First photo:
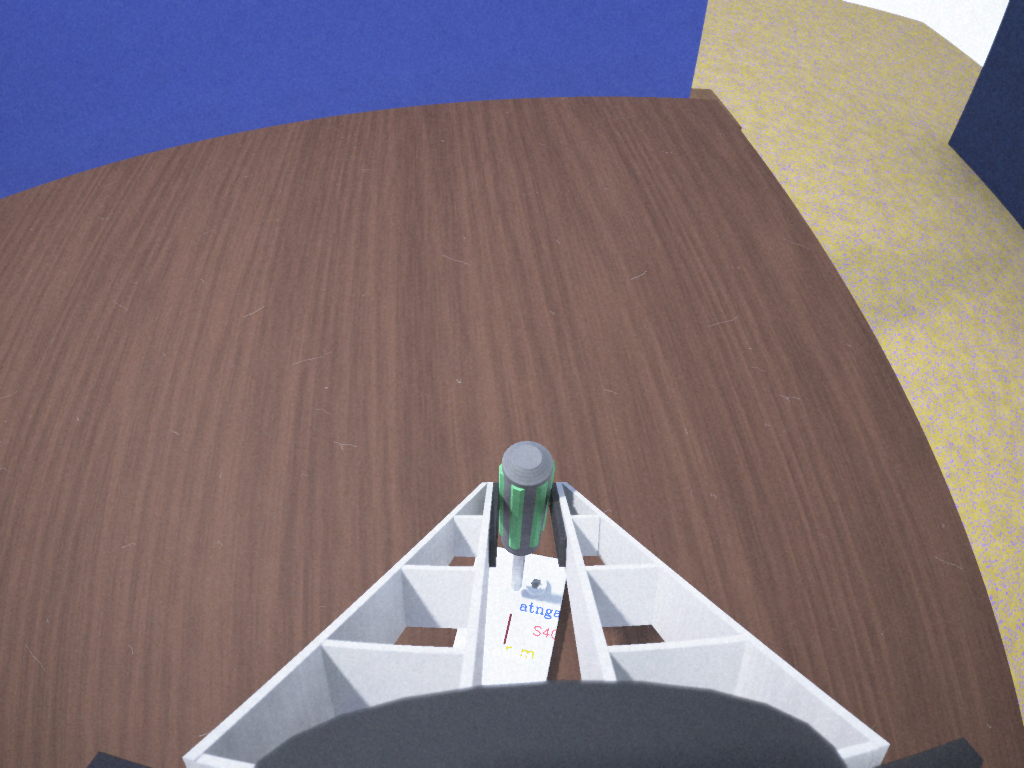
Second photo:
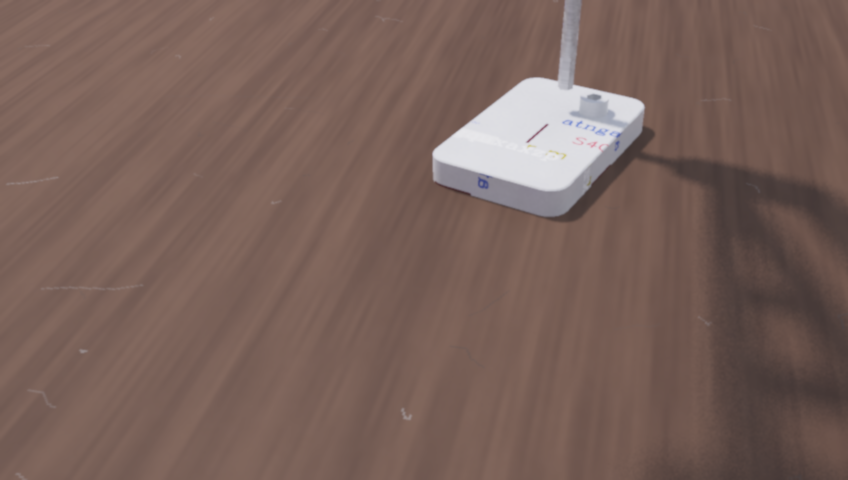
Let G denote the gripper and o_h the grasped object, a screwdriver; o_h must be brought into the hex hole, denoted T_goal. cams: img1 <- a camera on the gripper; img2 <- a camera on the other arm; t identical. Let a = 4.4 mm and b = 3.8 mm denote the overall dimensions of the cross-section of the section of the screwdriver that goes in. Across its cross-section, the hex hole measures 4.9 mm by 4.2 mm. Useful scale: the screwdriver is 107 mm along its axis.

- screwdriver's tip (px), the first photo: (516, 586)
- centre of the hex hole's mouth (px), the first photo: (536, 583)
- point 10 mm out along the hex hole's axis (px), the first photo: (537, 577)
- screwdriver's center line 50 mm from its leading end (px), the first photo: (520, 541)
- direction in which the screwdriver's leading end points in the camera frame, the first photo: [-0.02, 0.61, 0.80]
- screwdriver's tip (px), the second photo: (565, 88)
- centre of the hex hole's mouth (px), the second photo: (594, 96)
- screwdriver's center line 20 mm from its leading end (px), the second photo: (571, 20)
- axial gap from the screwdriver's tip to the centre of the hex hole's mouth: 2.3 mm
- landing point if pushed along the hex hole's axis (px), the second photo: (564, 95)
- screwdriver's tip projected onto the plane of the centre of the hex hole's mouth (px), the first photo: (516, 587)

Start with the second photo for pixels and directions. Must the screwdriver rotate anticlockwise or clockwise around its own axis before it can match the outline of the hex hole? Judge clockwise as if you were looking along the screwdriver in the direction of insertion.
clockwise

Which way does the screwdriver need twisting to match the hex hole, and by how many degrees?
Clockwise, 12°

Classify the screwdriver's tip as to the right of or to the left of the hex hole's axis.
left

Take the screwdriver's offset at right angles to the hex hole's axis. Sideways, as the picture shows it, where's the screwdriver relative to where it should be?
Too far left

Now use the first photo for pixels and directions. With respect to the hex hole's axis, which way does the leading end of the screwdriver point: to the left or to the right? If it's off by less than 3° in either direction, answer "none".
none

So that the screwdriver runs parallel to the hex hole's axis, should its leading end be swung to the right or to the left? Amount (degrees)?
right, 1°
